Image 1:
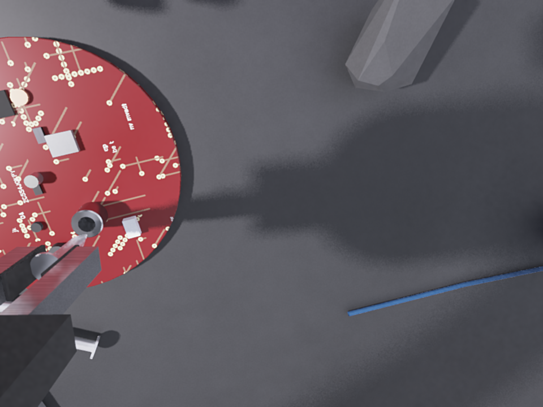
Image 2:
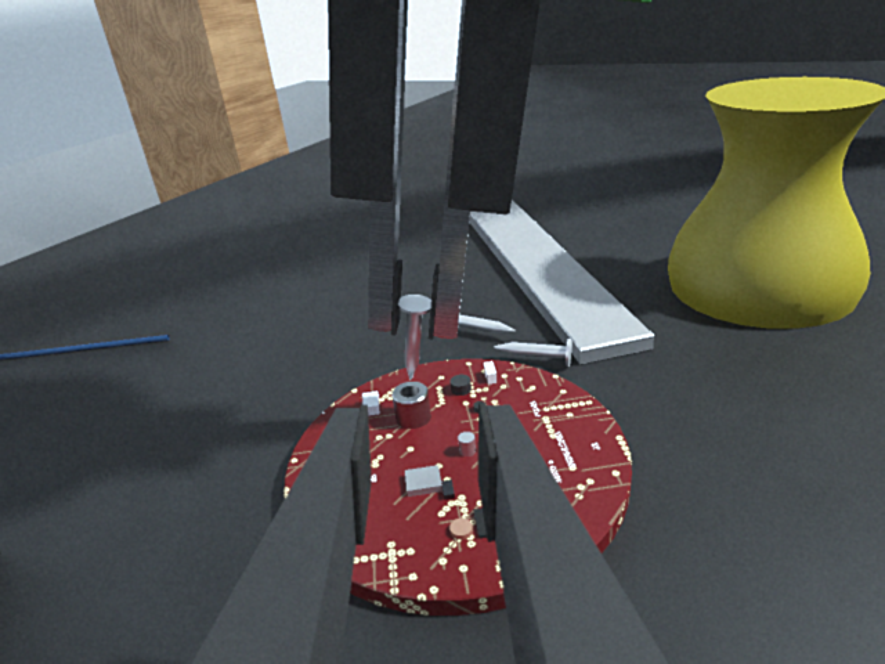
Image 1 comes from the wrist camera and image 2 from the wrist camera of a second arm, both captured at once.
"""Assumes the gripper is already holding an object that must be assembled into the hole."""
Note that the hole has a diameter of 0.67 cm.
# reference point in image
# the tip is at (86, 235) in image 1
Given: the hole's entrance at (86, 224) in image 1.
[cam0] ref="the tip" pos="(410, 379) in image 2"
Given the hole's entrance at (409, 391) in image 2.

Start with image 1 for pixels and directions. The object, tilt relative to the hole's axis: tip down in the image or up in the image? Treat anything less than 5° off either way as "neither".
neither
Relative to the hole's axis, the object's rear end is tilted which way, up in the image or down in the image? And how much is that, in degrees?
2° up
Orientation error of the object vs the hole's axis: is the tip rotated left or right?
right
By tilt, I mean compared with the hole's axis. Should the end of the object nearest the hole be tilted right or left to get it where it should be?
left
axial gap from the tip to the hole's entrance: 2.4 mm
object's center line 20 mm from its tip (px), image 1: (61, 255)
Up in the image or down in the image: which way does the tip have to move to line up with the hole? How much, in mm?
3.7 mm up
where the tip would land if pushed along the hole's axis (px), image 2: (411, 384)
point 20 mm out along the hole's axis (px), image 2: (402, 340)
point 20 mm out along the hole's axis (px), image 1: (72, 244)
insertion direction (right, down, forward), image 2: [0.10, 0.86, 0.50]
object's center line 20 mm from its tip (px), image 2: (413, 329)
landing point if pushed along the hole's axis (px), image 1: (87, 232)
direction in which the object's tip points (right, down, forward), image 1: [-0.02, -0.29, 0.96]
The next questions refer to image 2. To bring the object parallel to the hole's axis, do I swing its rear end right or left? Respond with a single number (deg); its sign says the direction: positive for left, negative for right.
9
